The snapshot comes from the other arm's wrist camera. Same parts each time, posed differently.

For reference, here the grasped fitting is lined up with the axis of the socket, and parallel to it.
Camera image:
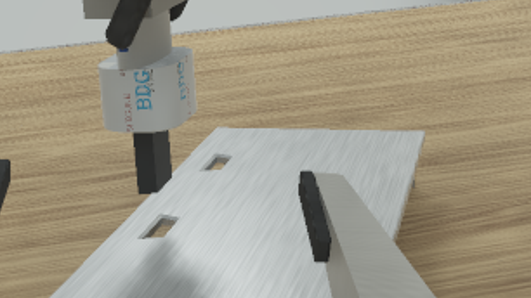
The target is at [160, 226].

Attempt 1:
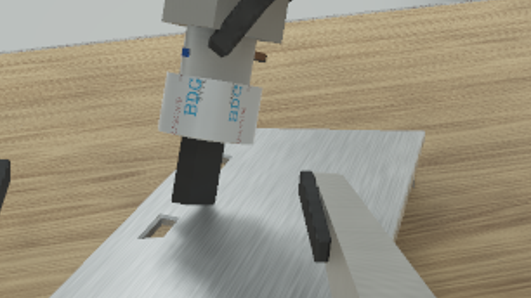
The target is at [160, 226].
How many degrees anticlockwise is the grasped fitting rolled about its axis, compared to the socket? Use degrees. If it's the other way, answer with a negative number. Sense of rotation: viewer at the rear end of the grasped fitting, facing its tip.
-21
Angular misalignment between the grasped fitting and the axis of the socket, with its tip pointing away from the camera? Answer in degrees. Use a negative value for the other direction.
-13
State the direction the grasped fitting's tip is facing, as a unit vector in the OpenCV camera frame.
[-0.16, 0.99, 0.02]

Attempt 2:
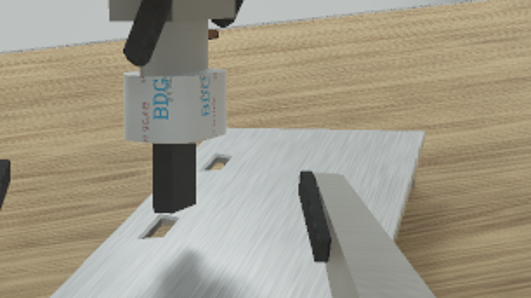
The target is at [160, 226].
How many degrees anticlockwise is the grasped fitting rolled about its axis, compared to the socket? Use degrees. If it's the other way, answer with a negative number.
-11
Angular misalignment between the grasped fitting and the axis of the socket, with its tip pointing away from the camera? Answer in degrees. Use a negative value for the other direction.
-8
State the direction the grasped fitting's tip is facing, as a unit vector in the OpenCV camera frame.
[0.01, 0.99, 0.11]

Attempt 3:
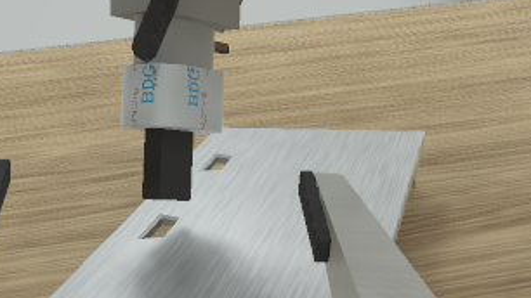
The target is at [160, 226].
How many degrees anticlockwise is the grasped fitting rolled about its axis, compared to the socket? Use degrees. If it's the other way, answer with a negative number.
-24
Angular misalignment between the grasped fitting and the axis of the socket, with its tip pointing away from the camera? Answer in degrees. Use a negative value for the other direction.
-19
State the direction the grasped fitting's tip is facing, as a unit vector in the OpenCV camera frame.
[-0.04, 0.99, -0.09]

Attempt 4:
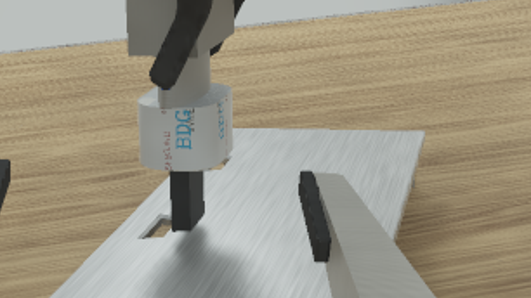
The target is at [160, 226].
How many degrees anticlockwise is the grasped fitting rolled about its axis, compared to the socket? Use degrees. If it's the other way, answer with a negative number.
0
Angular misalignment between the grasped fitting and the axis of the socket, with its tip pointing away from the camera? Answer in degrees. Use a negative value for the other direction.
0
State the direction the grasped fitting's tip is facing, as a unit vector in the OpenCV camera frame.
[0.03, 0.97, 0.24]

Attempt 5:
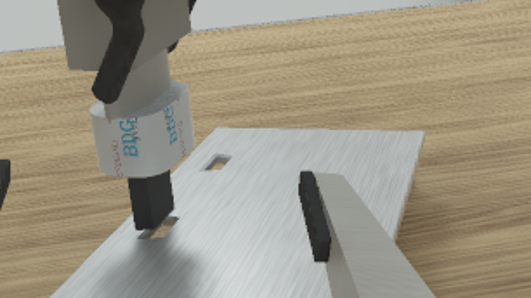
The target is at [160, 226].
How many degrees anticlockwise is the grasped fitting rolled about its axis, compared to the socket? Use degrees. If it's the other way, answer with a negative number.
-9
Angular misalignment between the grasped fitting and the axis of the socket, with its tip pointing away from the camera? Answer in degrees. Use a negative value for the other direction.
5
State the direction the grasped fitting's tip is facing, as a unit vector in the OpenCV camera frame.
[0.12, 0.93, 0.34]

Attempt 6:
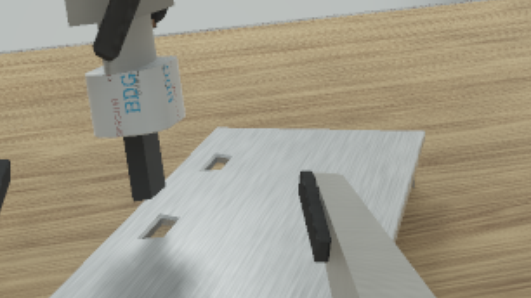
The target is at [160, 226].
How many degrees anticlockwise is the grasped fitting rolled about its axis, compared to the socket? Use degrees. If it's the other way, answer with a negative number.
2
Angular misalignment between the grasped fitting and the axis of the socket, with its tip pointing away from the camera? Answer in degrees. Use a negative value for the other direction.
-5
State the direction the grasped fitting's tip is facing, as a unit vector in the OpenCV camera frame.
[0.14, 0.98, 0.15]

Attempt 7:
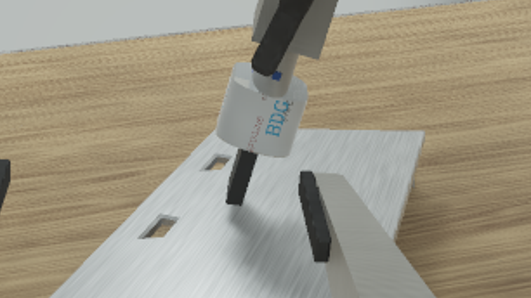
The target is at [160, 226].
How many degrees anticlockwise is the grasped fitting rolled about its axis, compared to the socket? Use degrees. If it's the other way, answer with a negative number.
13
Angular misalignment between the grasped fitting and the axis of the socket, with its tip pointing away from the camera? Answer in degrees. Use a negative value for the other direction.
4
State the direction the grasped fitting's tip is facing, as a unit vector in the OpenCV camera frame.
[-0.26, 0.92, 0.30]
